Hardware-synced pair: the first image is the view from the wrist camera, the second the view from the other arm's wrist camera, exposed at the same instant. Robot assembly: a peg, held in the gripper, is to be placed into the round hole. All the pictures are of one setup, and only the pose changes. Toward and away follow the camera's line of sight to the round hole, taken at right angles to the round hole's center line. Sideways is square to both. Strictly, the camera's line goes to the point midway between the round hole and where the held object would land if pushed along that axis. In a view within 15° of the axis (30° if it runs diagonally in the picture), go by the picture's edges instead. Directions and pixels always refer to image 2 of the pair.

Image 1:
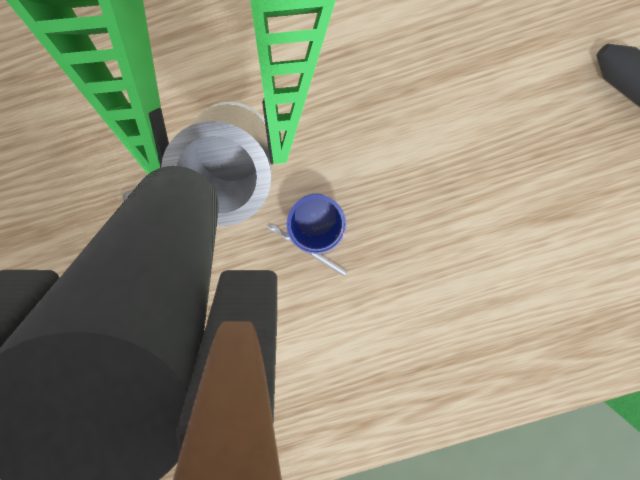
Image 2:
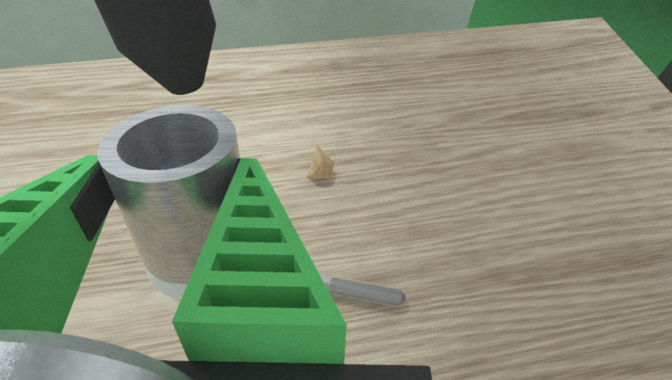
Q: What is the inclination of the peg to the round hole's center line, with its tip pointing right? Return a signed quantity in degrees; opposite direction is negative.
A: 7

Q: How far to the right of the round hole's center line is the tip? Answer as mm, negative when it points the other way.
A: 7.7

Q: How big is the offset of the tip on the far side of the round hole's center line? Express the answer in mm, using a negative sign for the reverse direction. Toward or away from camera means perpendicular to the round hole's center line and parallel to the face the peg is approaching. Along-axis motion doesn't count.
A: -3.3

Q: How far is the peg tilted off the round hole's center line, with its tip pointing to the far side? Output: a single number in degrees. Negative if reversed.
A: 0
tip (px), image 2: (186, 85)
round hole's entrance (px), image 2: (169, 139)
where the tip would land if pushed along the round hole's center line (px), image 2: (198, 140)

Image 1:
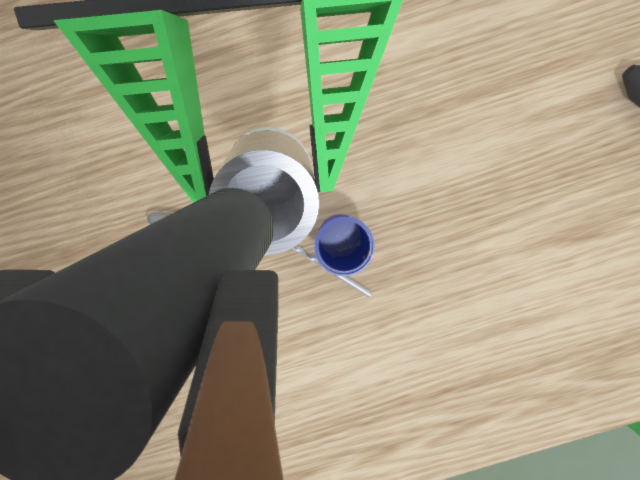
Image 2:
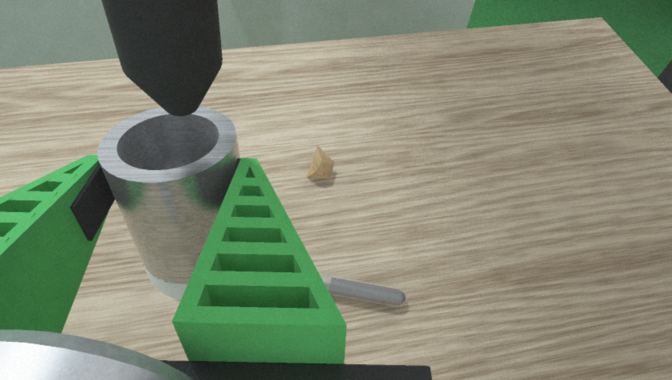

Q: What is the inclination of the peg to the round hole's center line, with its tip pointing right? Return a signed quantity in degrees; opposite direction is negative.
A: -2

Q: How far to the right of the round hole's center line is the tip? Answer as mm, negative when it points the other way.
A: 5.5

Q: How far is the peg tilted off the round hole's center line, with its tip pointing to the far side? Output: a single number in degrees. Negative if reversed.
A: 10
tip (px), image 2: (181, 104)
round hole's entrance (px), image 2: (169, 139)
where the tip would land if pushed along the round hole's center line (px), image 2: (190, 139)

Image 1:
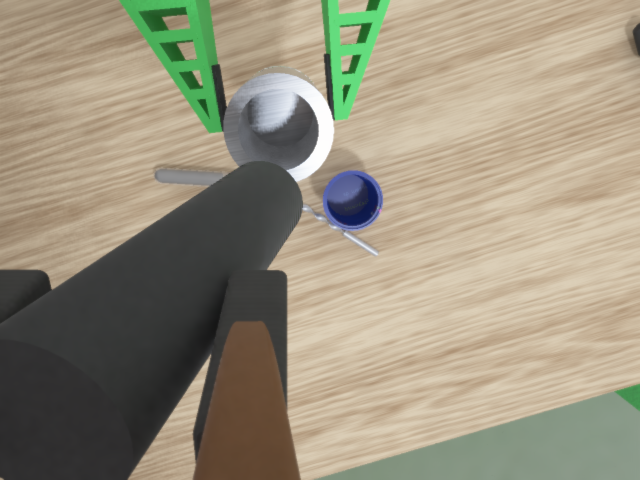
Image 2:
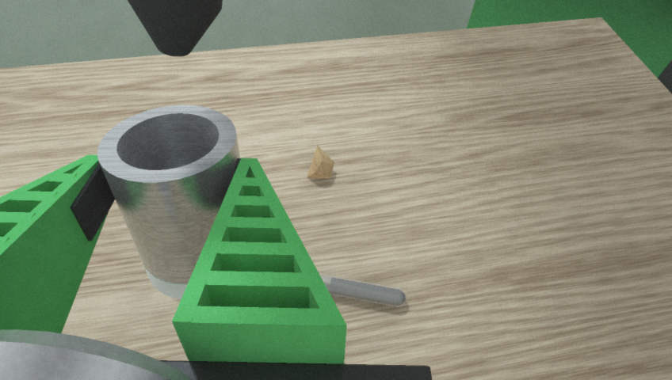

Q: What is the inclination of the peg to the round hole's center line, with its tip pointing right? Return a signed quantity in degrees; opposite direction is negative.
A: -12

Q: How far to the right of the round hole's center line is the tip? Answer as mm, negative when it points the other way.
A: 7.4

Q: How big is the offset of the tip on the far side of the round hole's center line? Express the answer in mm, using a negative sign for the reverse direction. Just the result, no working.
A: 11.8

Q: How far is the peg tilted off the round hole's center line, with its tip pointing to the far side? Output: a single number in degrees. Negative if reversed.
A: 8
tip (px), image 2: (174, 48)
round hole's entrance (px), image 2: (169, 139)
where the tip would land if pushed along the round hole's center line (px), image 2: (189, 113)

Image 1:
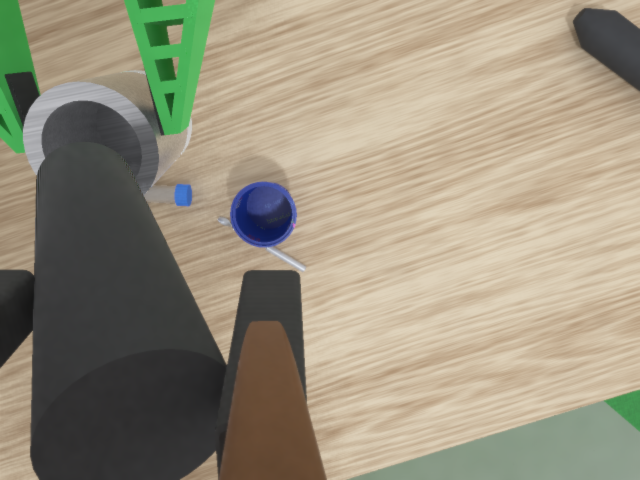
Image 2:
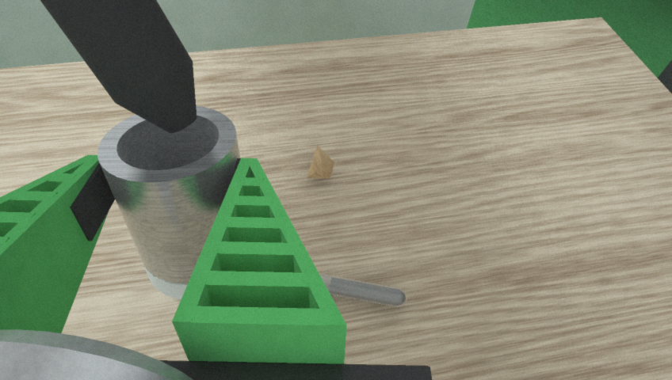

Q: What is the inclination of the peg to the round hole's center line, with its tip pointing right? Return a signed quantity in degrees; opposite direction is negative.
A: 18

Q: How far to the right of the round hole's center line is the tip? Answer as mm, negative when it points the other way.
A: 4.7

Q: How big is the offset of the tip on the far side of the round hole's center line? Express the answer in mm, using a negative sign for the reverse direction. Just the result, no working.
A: 3.0

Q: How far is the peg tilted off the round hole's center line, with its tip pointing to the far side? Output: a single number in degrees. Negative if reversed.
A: -17
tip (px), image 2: (182, 124)
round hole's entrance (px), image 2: (169, 139)
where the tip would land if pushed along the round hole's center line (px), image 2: (184, 130)

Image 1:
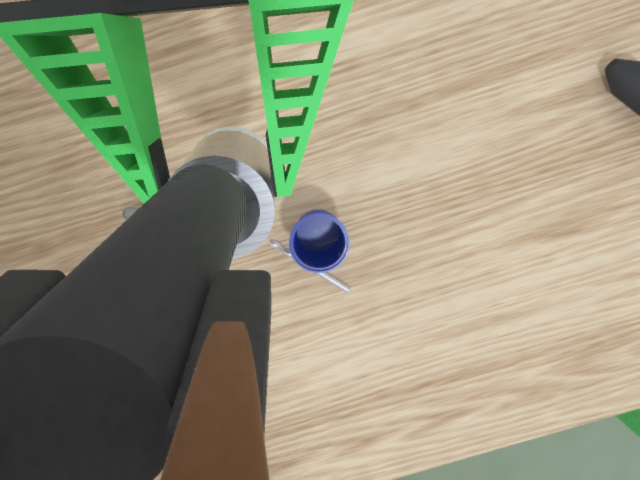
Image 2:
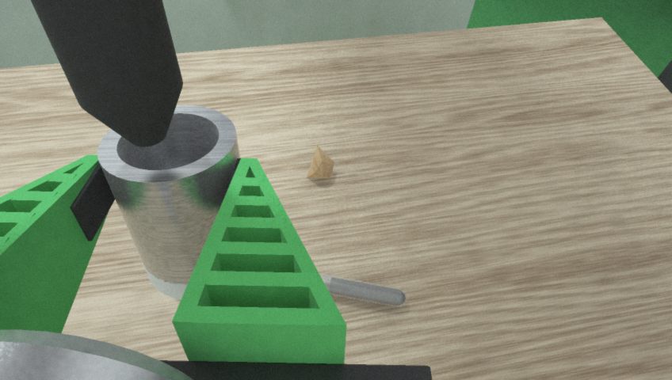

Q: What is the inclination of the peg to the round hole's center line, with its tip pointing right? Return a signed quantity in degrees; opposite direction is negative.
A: 1

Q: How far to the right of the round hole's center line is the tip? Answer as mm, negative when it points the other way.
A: -4.8

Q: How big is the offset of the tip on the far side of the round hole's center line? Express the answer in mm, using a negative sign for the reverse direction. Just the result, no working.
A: -7.5

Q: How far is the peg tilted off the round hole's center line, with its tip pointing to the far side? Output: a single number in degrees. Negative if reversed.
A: 3
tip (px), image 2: (148, 135)
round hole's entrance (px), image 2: (169, 139)
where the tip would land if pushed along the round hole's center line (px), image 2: (155, 158)
